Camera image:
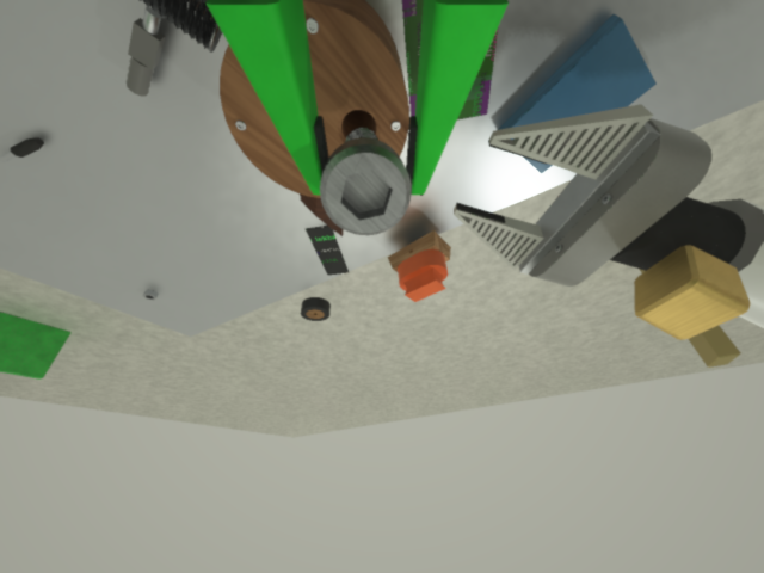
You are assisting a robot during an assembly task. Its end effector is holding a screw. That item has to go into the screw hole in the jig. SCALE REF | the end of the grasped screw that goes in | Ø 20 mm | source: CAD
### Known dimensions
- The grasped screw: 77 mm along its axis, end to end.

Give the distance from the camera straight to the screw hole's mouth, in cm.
19.2 cm
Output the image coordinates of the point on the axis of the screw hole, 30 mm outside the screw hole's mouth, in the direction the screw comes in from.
[359, 159]
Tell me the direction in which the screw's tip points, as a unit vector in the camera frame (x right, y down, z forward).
[-0.07, -0.59, 0.80]
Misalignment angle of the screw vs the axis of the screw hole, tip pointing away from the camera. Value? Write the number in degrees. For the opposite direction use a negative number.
19
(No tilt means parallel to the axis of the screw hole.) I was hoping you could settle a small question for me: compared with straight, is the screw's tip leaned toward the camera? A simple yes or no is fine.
No
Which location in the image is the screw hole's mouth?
[359, 130]
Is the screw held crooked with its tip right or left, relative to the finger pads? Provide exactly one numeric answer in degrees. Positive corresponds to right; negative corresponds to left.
-4
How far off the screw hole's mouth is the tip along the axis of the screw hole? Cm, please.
1.76 cm
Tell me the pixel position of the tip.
[362, 147]
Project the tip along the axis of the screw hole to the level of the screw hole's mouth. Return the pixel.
[362, 131]
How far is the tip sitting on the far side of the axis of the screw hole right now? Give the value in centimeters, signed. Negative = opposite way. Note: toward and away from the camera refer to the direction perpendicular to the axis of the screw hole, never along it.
0.07
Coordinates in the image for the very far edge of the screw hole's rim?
[359, 147]
